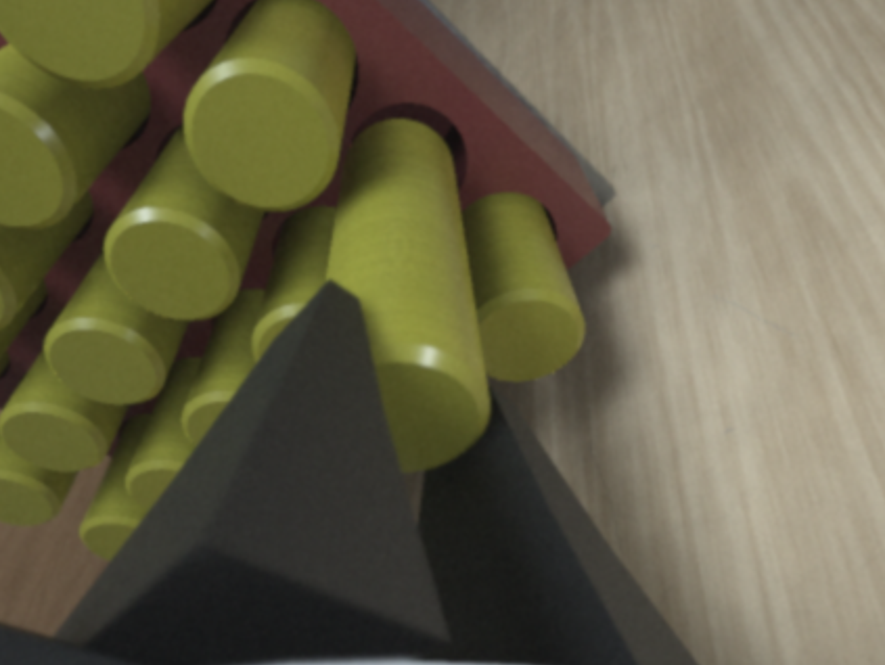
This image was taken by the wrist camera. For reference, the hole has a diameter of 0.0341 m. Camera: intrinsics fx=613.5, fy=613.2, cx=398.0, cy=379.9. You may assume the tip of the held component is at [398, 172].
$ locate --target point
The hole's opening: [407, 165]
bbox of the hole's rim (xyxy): [346, 102, 467, 220]

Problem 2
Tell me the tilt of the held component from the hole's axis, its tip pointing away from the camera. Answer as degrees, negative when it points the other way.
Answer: 0
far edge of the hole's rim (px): [407, 220]
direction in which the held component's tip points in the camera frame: [0.00, -0.68, 0.73]
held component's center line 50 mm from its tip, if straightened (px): [398, 271]
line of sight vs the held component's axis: 24°
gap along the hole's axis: 3.3 mm
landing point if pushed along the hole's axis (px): [398, 167]
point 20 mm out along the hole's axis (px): [407, 198]
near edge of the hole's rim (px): [406, 102]
